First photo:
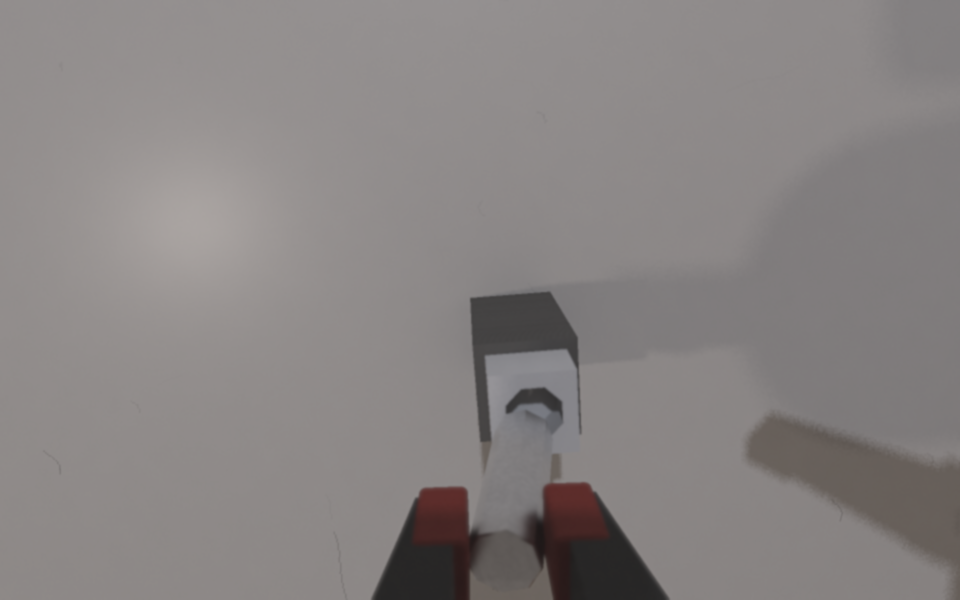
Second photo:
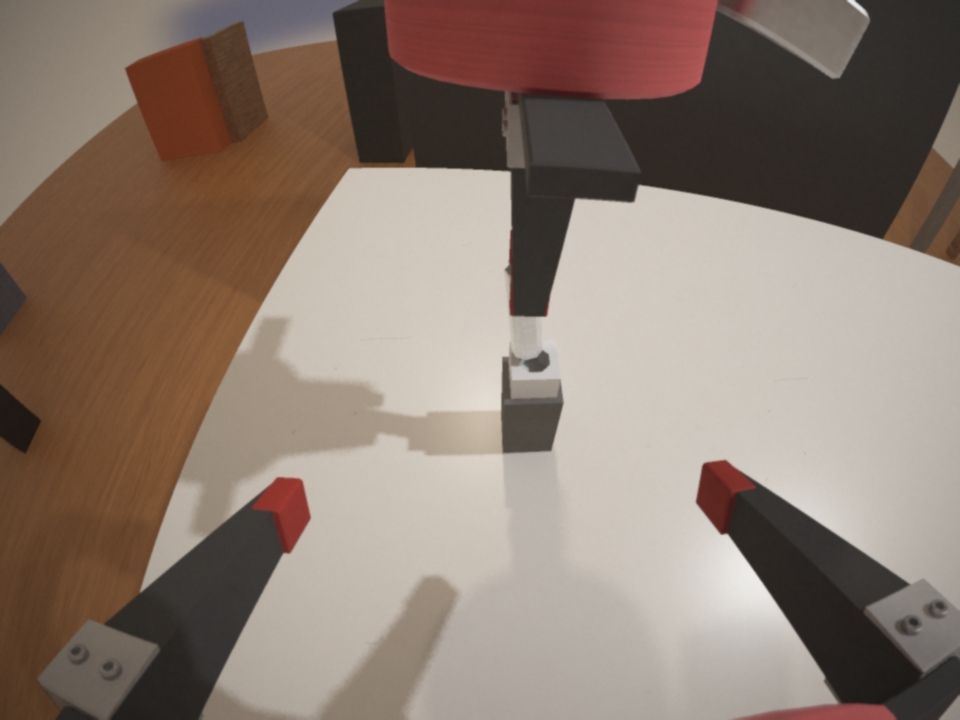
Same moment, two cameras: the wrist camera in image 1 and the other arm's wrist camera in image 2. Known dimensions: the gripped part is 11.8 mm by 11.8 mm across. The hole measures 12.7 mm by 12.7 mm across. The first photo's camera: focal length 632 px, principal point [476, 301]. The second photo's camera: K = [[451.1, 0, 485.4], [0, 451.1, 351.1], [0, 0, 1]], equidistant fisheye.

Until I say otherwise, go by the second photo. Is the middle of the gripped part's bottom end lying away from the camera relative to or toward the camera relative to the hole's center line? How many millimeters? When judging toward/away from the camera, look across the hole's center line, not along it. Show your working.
The second photo: leading end at [527, 349], hole at [534, 359]
The first photo: leading end at [523, 434], hole at [534, 414]
Let g be the gap along the axis, d the offset away from the second photo's camera, and s the offset to the right in the second photo
s ≈ -3.5 mm
In the second photo it looks 3.7 mm out along the axis: 0.6 g + 0.8 d + 0.01 s = 3.7
In the first photo it looks -3.4 mm across the axis (right is positive): -0.94 d + 0.34 s = -3.4
Solving: g = 3.1 mm, d = 2.4 mm
=> Away, 2.4 mm

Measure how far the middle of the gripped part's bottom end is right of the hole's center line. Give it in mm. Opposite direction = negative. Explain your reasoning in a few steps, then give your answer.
Leading end at [527, 349], hole at [534, 359]
Gap along the axis ≈ 3.1 mm
Pushed straight in, it lands at [526, 354]
Its miss has a component of 8.4 px left
Scale that way ≈ 2.4 px/mm
Offset = 8.4 / 2.4 = 3.5 mm
=> -3.5

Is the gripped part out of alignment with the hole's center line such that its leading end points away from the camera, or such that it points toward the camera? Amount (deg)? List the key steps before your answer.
If it were straight, the gripped part would be seen about 38° from end-on
It's seen about 48° from end-on
Its rear end leans 48 - 38 = 10° away from the camera, so its leading end points toward the camera
=> Toward, 10°

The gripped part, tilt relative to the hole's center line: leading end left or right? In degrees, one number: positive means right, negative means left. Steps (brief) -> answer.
Leading end at [527, 349]
10 mm back along its center line: [525, 331]
If it were straight, that would be at [528, 334]
The difference has a component of 2.9 px left
At about 2.52 px/mm, that's 2.9 / 2.52 = 1.2 mm
Its rear end leans asin(1.2 / 10) = 7° that way, so its leading end points right
=> 7
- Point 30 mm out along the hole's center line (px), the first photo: [553, 484]
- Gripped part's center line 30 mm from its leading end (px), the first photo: [509, 524]
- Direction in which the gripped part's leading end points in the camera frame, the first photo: [0.15, -0.33, 0.93]
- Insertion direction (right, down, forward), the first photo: [-0.02, -0.24, 0.97]
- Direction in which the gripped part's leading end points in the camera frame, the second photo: [0.11, 0.73, 0.67]
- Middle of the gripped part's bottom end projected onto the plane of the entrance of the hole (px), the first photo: [522, 428]

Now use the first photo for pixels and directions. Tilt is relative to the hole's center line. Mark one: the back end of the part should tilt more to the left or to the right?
right

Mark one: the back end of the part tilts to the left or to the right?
left
